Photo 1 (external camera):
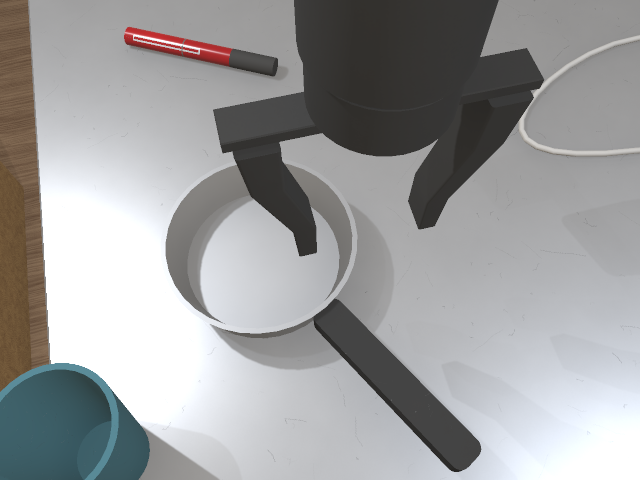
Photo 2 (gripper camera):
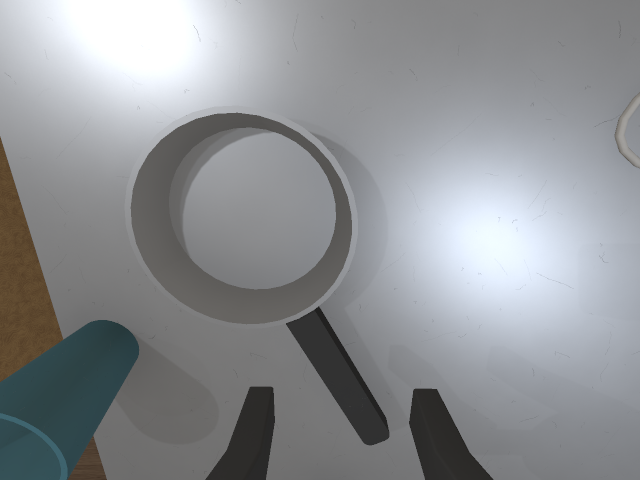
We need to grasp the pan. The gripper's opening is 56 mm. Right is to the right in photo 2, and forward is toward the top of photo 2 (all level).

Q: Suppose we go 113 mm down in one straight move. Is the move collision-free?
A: No.
